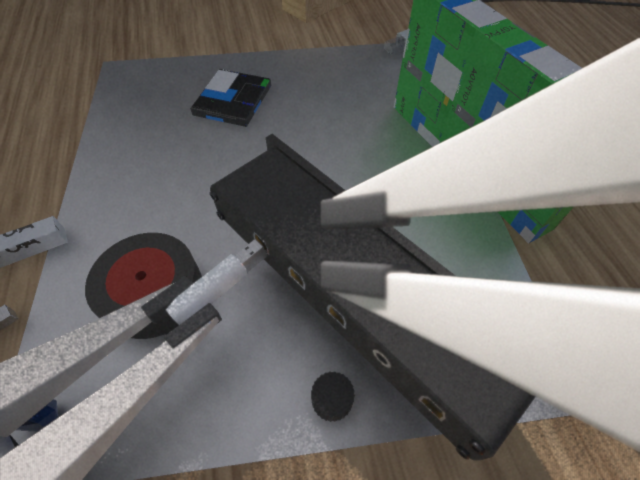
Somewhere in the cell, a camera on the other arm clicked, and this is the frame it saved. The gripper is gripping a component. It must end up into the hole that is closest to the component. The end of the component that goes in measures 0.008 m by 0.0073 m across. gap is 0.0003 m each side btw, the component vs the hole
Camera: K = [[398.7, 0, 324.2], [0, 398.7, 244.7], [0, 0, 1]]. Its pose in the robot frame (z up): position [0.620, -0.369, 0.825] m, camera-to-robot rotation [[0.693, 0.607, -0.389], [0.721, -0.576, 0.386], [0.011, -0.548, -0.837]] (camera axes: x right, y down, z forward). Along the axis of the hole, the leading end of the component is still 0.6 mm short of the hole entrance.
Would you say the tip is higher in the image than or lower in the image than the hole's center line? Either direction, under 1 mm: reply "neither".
lower
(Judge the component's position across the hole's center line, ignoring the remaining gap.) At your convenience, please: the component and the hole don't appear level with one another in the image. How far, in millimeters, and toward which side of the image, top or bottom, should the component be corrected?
Toward the top, 1.4 mm
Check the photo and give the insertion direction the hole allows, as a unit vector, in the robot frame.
[0.00, 1.00, 0.00]
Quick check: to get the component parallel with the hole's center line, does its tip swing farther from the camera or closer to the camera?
farther
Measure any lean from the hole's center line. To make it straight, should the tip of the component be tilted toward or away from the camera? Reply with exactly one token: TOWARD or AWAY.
AWAY
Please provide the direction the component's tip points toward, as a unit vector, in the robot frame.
[0.01, 0.99, 0.11]
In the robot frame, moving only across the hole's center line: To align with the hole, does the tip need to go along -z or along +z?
+z
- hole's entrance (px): (260, 242)
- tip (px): (260, 246)
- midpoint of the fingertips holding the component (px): (203, 297)
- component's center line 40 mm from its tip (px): (189, 304)
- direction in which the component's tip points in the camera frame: [0.73, -0.63, 0.28]
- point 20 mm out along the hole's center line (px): (224, 269)
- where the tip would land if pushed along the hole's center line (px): (261, 245)
